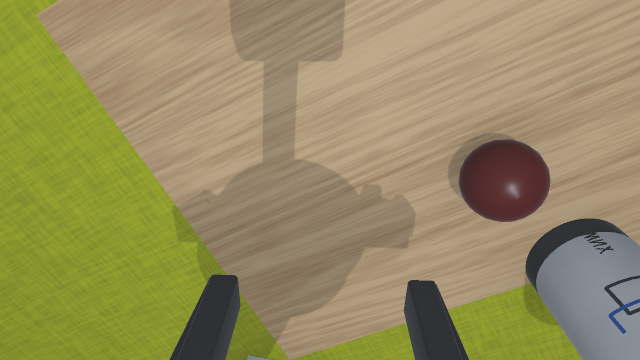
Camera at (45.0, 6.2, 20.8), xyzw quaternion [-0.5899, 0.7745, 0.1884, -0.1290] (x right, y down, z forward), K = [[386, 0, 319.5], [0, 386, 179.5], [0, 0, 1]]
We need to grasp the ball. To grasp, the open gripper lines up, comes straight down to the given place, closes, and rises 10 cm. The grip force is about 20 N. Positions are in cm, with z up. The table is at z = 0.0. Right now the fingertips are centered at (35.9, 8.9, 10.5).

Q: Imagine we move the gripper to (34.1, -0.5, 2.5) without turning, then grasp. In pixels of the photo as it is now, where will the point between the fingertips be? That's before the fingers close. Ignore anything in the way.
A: (506, 175)

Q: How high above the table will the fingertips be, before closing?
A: 2.5 cm

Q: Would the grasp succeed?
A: Yes

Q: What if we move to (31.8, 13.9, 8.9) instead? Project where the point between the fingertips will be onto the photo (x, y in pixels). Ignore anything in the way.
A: (240, 357)

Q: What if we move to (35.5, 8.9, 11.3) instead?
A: (324, 318)

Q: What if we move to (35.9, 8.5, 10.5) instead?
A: (332, 291)

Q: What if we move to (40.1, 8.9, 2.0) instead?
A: (302, 111)

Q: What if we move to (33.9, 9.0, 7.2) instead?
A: (332, 275)

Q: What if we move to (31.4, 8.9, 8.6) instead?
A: (350, 338)
